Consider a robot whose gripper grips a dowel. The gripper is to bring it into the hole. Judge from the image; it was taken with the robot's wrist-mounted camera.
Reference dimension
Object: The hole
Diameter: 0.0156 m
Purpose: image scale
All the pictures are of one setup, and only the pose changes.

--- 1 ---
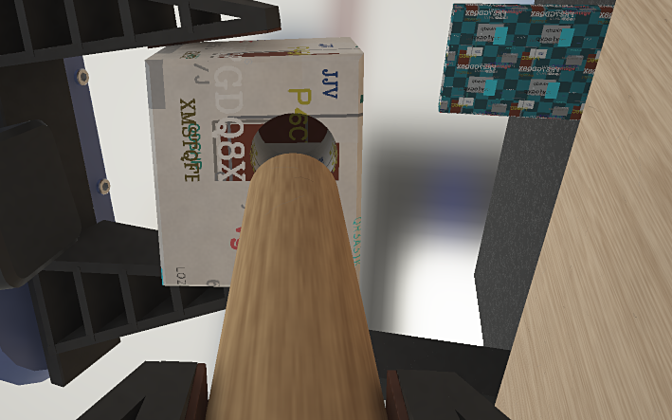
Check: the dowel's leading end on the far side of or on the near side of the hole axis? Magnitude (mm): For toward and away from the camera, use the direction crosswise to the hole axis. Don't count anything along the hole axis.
1 mm to the near side

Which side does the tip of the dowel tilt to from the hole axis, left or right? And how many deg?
0 degrees

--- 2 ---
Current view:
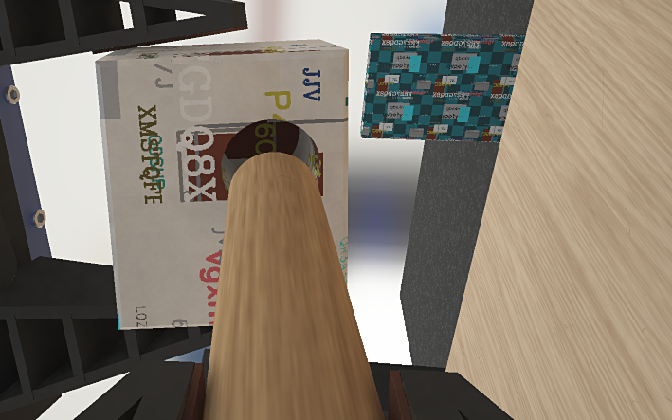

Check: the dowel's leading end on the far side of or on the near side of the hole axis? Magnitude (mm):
2 mm to the far side

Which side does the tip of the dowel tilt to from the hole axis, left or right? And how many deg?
5 degrees right

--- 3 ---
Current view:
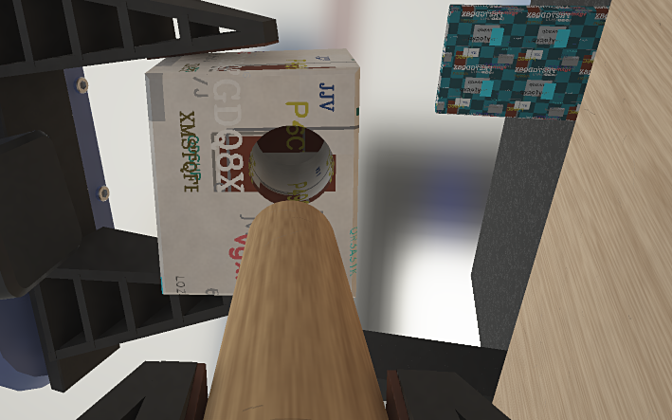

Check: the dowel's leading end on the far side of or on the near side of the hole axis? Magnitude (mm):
4 mm to the far side

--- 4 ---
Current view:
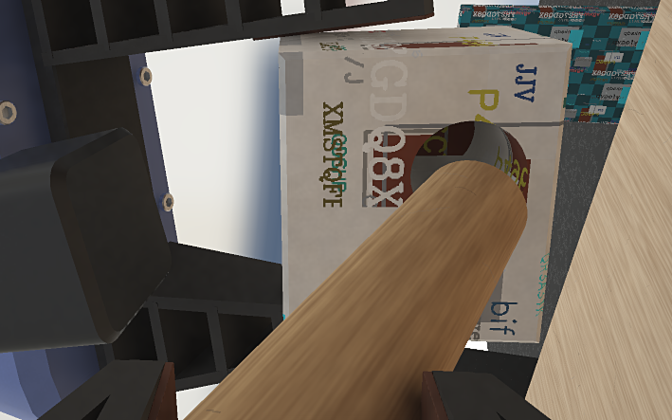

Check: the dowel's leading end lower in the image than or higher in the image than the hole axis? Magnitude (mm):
2 mm lower

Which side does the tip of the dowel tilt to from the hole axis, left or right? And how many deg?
29 degrees right
